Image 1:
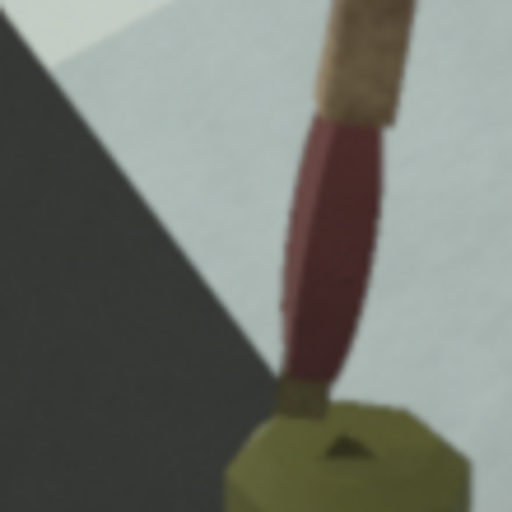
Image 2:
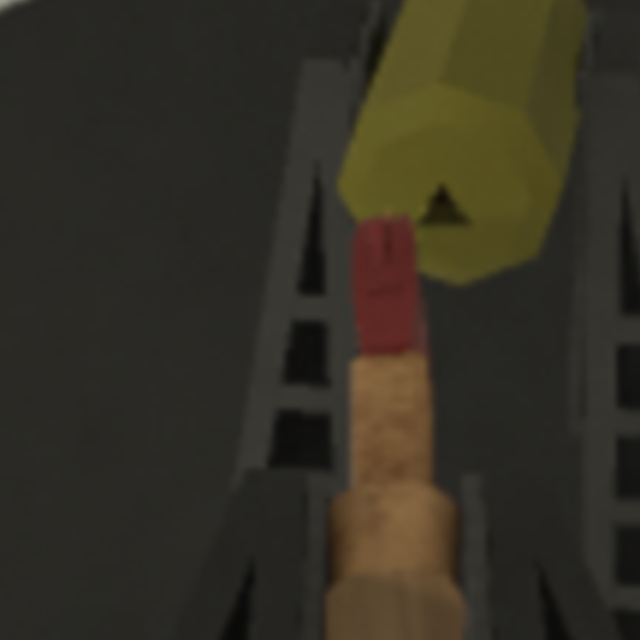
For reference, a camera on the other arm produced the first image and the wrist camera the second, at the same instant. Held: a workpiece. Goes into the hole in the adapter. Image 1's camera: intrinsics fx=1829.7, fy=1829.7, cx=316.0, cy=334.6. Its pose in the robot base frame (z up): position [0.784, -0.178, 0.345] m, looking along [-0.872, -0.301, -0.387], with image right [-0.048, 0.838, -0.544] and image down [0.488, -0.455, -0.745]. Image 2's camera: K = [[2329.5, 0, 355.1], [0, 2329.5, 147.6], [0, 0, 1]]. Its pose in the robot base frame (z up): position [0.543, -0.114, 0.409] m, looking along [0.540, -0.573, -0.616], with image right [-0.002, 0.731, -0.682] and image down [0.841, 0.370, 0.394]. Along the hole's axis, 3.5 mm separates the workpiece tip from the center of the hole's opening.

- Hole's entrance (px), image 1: (348, 448)
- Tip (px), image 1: (297, 411)
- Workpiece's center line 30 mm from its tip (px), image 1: (364, 52)
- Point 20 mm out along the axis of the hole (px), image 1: (349, 218)
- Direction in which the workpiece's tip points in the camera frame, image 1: [-0.17, 0.90, 0.40]
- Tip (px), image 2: (391, 232)
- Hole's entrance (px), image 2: (443, 213)
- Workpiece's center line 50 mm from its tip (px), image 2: (393, 589)
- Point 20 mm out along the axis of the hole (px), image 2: (406, 333)
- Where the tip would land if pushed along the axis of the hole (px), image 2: (397, 213)
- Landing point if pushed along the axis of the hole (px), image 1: (297, 450)

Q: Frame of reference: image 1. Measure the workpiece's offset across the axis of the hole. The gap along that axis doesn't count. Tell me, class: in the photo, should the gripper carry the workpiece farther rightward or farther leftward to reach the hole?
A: It should carry it farther rightward.

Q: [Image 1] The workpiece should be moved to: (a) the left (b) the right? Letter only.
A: b

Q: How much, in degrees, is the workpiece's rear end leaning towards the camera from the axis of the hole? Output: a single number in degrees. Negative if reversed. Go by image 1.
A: -0.6

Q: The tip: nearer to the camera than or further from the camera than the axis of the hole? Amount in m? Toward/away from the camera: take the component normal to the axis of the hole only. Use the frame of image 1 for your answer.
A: Nearer, 0.0003 m

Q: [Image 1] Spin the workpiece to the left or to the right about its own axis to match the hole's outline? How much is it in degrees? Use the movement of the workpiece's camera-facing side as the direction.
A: Unclear from this view: probably between 21.0° left and 11.0° right. I'd look again from closer, or from another side.

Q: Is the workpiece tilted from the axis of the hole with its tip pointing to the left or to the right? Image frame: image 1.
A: Left

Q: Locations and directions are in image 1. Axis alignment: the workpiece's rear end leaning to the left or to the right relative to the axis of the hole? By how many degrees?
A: Right, 9.9°

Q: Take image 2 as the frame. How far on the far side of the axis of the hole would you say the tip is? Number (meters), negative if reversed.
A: 0.0015

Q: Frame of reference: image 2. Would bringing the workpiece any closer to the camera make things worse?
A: No
